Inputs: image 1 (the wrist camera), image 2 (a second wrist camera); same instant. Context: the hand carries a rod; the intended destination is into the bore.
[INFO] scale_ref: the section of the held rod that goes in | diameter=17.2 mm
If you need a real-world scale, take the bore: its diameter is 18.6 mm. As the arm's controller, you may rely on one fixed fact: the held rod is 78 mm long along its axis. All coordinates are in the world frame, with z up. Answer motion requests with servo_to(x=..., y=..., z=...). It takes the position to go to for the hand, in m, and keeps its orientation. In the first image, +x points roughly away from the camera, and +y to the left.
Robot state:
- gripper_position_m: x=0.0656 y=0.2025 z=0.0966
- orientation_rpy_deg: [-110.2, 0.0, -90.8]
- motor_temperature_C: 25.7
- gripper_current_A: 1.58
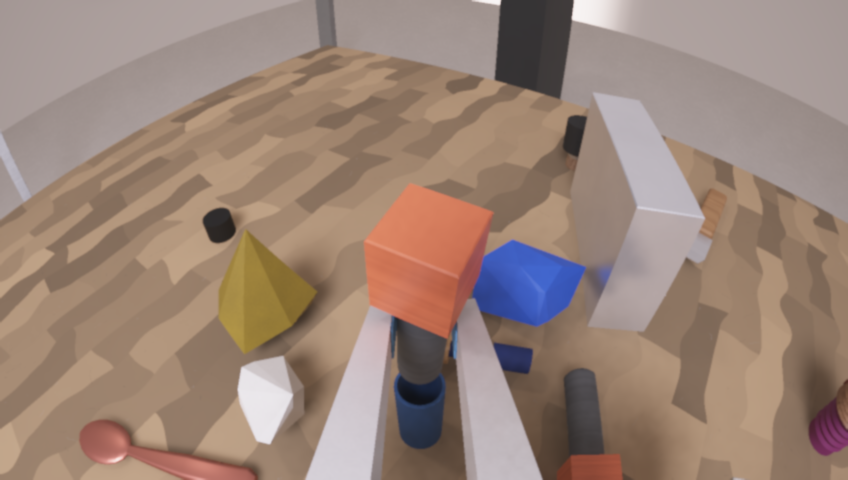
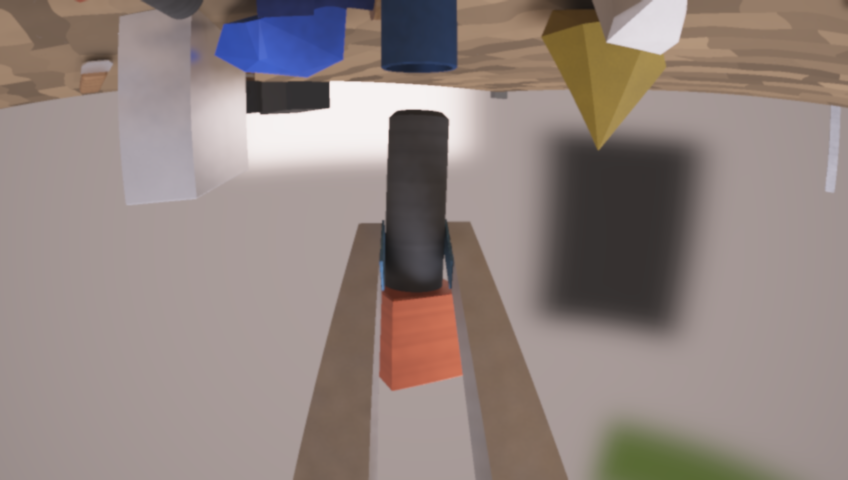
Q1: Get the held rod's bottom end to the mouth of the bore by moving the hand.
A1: servo_to(x=0.0638, y=0.2026, z=0.0842)
